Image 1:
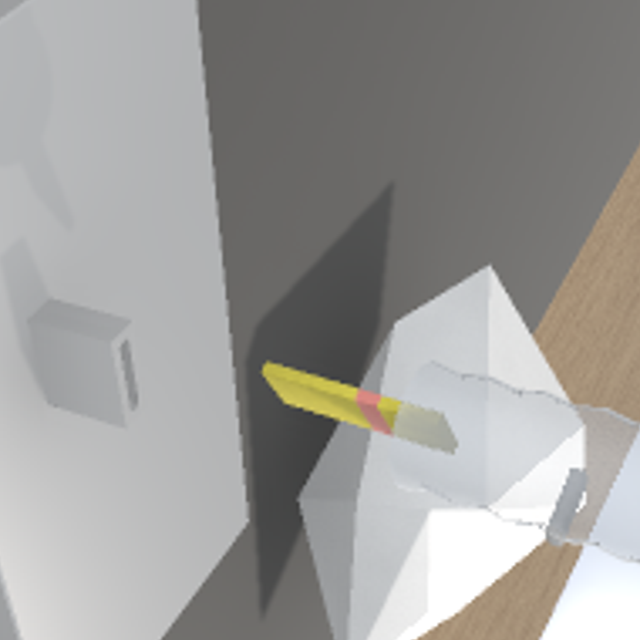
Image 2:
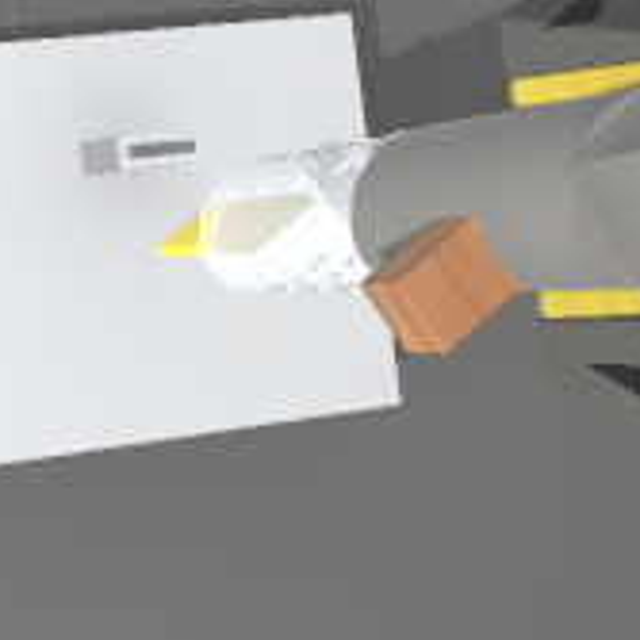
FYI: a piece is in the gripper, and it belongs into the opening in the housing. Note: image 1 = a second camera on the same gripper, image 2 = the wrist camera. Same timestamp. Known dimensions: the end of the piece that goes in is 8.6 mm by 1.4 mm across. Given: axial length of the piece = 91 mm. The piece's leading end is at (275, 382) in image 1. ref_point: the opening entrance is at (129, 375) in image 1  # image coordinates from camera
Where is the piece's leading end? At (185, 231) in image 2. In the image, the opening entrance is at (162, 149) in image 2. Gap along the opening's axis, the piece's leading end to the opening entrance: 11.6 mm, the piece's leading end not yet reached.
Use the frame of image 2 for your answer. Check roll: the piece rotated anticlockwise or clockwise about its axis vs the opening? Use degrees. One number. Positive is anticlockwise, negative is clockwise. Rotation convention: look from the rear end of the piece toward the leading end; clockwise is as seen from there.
30
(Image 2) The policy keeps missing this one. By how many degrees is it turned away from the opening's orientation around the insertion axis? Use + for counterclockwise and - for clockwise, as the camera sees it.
30°
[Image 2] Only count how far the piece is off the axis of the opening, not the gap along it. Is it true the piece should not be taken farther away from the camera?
No
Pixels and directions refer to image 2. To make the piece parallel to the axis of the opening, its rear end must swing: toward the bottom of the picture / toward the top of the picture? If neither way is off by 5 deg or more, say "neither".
neither
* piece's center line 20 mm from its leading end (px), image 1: (453, 436)
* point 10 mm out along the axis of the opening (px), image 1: (213, 400)
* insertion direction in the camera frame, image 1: [-0.84, -0.29, 0.45]
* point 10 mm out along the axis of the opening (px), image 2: (204, 142)
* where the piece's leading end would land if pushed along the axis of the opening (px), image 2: (138, 232)
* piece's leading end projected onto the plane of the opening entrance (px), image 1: (181, 356)
